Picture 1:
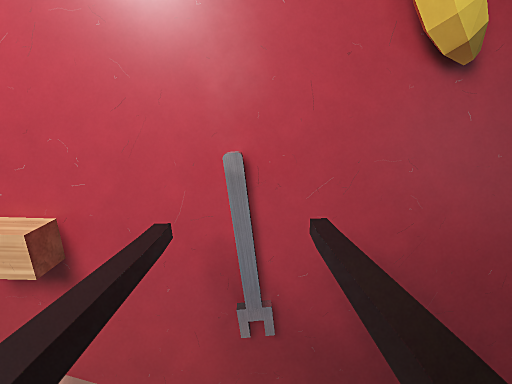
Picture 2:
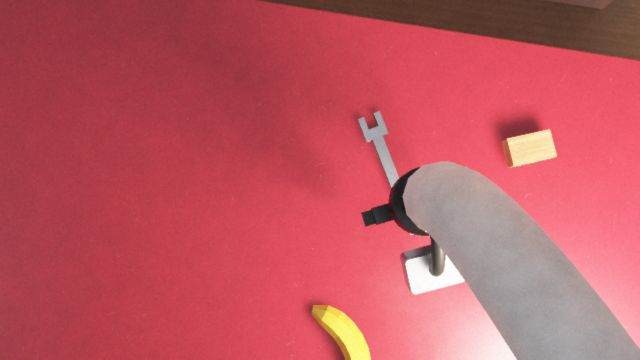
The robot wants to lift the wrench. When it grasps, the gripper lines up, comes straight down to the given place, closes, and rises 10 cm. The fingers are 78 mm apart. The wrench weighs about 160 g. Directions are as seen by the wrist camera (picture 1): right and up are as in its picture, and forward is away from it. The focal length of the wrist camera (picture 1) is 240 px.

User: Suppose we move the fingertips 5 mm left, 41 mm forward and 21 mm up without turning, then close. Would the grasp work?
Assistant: Yes

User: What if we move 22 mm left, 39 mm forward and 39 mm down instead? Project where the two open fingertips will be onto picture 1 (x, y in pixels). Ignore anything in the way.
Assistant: [160, 275] and [267, 271]

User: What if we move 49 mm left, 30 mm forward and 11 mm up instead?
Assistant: [115, 207] and [228, 203]

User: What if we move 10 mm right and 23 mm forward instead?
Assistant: [199, 225] and [316, 221]

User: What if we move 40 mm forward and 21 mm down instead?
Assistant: [190, 251] and [297, 247]

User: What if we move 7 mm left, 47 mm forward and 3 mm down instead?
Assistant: [183, 224] and [286, 220]

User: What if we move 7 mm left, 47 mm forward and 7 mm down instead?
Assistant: [184, 229] and [287, 226]

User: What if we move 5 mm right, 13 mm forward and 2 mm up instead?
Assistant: [186, 223] and [312, 219]
